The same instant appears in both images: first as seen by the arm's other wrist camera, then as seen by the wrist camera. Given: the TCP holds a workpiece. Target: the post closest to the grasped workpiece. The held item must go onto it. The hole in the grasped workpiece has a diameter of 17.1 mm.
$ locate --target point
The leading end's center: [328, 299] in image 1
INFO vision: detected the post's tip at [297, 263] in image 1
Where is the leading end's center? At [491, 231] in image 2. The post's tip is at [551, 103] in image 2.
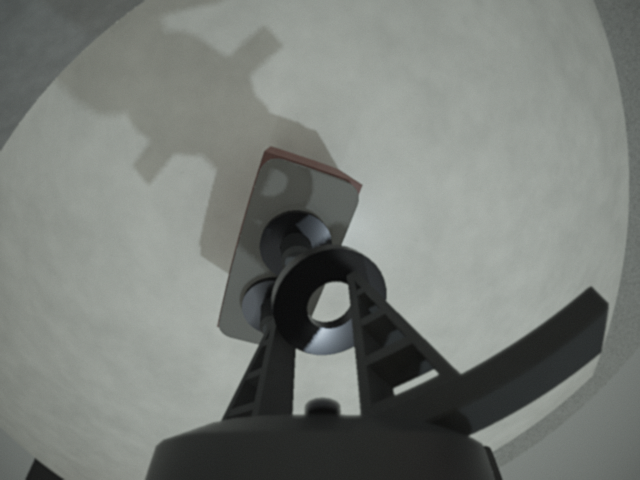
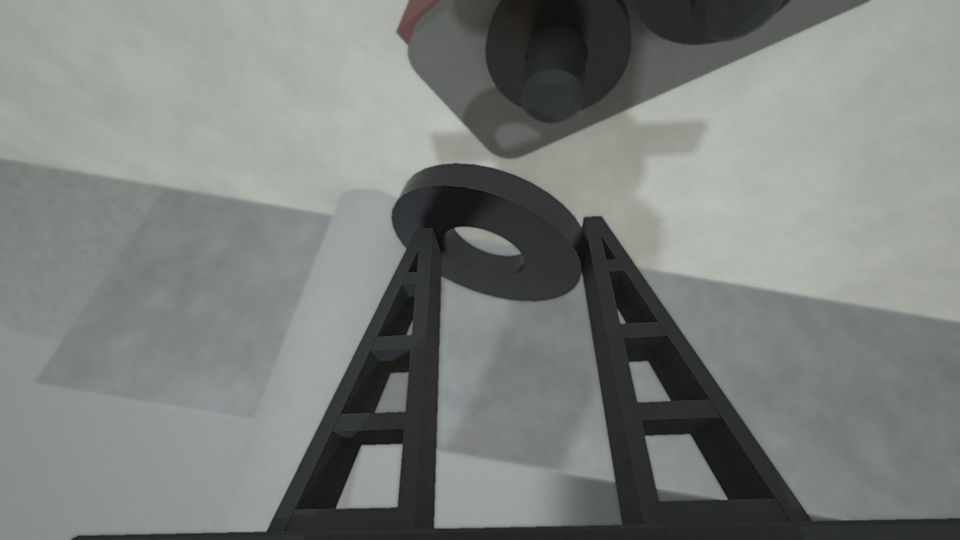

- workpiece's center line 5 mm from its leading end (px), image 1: [332, 305]
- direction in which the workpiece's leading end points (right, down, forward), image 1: [-0.25, -0.23, 0.94]
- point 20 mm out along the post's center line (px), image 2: [546, 161]
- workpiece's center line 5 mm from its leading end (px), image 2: [483, 251]
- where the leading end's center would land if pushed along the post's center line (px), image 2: [512, 99]
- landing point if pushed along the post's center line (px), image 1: [315, 252]
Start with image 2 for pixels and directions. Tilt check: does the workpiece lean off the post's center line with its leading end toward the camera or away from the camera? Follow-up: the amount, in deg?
2 degrees toward
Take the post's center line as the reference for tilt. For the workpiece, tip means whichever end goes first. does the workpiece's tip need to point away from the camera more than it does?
yes
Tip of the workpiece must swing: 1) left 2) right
1
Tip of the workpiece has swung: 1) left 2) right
2
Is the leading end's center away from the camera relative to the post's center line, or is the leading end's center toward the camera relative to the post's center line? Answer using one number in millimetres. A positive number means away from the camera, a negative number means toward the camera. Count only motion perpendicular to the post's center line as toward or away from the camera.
-0.1
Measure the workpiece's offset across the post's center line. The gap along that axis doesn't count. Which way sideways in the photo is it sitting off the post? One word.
left
